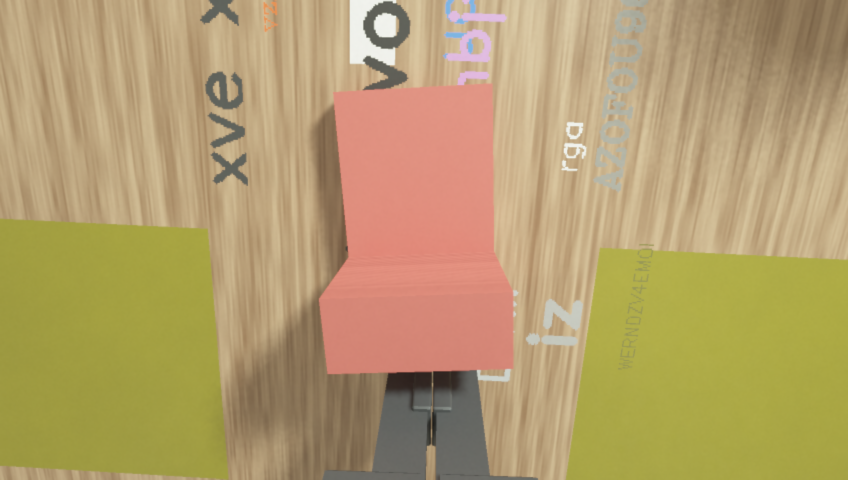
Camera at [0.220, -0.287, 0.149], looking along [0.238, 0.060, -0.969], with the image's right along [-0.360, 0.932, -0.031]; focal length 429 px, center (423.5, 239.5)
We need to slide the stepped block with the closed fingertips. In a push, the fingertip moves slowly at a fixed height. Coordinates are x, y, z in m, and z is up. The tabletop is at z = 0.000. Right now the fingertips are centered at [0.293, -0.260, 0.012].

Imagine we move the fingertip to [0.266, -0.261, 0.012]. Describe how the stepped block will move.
It slides, and turns counterclockwise by about 10° (seen from above).
